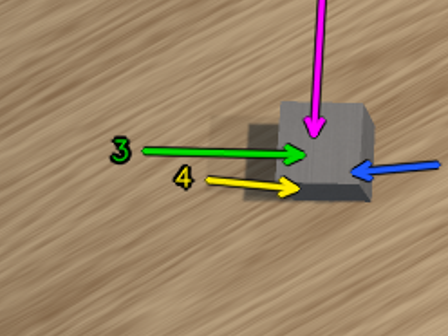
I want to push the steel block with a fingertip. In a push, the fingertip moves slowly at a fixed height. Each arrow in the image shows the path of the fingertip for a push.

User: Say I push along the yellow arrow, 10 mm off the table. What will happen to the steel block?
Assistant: It slides, and turns counterclockwise by about 45° (seen from above).

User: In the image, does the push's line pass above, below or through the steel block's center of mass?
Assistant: Below it

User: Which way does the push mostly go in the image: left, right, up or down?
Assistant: right

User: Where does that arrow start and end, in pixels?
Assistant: From (208, 180) to (295, 188)
